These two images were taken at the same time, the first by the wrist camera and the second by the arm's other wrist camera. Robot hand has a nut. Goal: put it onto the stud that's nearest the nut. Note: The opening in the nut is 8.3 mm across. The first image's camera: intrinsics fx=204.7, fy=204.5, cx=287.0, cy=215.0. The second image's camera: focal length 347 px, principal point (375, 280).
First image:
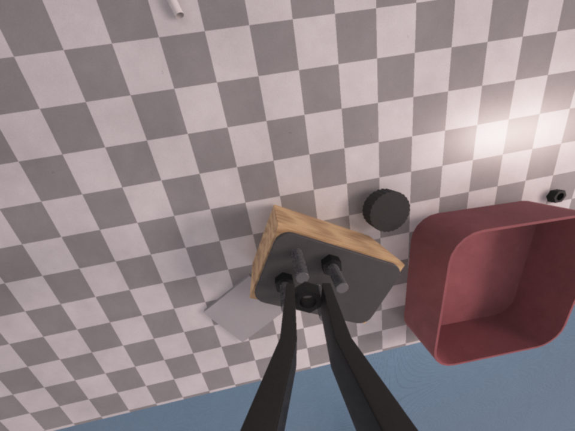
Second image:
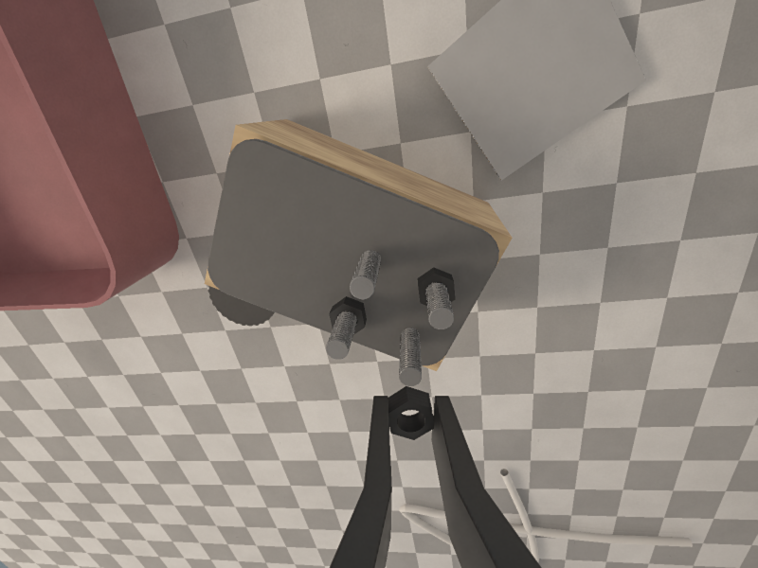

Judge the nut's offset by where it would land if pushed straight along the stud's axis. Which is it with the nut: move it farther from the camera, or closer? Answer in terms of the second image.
Move it closer to the camera, 1 mm.
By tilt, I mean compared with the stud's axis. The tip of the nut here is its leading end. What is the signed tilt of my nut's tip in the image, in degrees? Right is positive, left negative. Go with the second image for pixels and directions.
-5°
